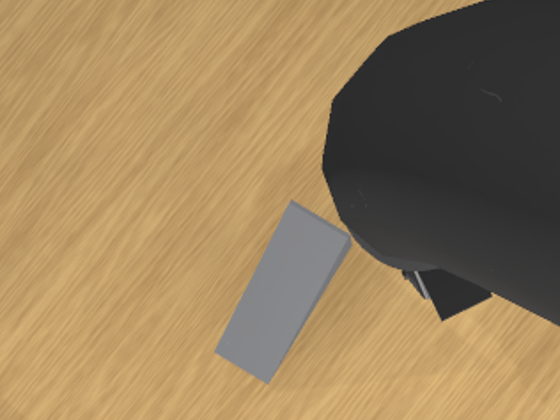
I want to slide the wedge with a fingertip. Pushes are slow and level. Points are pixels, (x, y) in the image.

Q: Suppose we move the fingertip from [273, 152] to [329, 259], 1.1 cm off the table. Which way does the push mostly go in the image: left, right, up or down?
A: down

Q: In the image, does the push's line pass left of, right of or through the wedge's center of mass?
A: Right of it

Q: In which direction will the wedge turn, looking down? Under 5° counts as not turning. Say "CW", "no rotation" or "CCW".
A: CW
